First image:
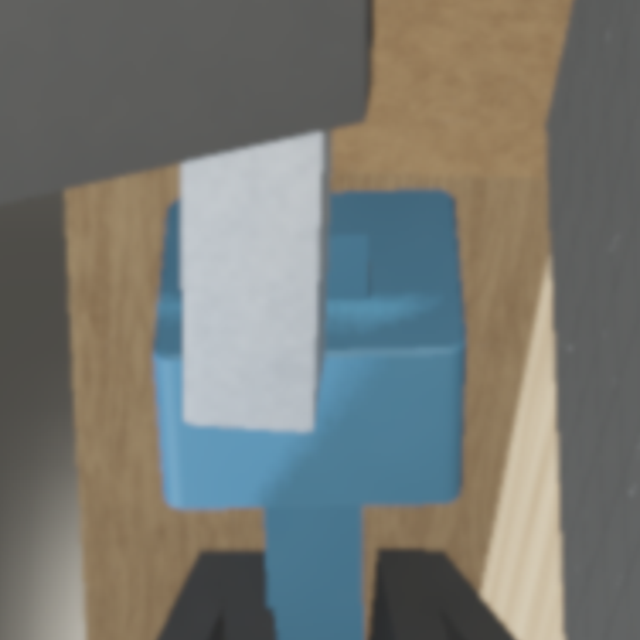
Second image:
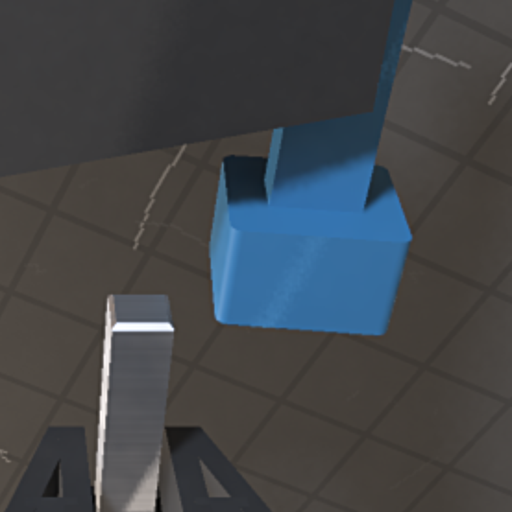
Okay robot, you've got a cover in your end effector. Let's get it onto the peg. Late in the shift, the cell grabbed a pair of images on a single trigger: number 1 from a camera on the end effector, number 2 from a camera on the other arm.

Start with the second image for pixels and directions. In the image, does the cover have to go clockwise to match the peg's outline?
No.
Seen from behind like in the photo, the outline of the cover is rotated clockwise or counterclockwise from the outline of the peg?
clockwise
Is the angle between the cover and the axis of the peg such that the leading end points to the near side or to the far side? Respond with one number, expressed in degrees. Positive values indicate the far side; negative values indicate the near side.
-3
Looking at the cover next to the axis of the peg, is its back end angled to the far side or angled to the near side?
far side
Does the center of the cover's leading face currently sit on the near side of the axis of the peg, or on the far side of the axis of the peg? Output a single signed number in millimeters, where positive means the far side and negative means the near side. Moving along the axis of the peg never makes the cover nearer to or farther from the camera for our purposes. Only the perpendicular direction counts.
5
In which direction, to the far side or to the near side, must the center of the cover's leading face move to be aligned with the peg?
near side
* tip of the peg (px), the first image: [255, 398]
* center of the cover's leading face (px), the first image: [309, 267]
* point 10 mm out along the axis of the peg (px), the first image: [254, 540]
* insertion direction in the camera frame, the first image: [-0.04, -0.76, -0.65]
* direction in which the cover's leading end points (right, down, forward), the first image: [-0.08, -0.74, -0.66]
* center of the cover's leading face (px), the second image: [293, 288]
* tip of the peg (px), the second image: [140, 308]
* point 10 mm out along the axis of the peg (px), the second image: [147, 231]
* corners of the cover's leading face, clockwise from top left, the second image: [208, 243], [364, 254], [388, 338], [215, 325]
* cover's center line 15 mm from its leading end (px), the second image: [318, 165]
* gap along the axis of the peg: 2 mm
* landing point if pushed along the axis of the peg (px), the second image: [291, 302]
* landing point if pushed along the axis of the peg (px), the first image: [310, 240]
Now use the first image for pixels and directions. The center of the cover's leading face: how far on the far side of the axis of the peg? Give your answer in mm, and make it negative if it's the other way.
17
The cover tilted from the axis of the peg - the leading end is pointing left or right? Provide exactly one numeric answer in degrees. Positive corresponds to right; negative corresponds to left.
-2
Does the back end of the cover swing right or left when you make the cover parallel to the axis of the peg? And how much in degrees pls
left, 2 degrees
